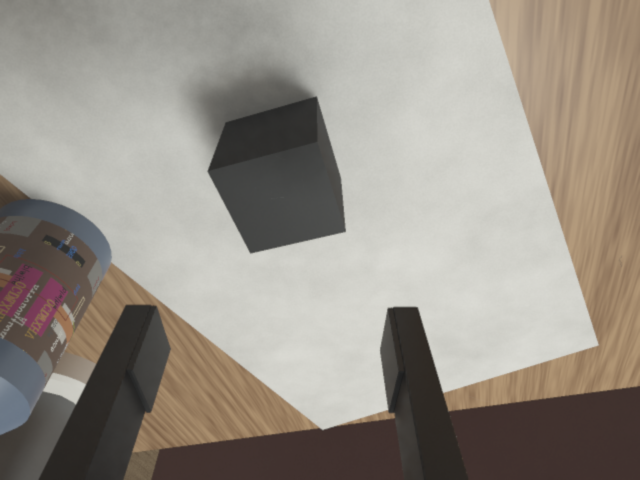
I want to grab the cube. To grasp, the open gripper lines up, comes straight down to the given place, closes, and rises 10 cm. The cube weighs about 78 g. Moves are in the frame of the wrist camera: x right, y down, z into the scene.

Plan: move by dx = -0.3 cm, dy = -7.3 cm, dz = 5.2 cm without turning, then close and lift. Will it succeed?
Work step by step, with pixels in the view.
Open fingertips: (204, 120) and (357, 123)
Their height above the table: 2.4 cm
Way in: clear.
The fingers overlap it by 2.0 cm from their tips.
They meet a corner or a slope.
That's too steep for friction to hold.
Answer: No

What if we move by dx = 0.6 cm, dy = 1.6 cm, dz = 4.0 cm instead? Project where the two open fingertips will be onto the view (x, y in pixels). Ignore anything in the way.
(218, 347) and (382, 348)

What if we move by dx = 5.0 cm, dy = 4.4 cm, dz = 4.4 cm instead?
(335, 419) and (495, 420)

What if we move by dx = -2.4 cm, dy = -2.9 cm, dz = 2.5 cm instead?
(120, 226) and (303, 228)
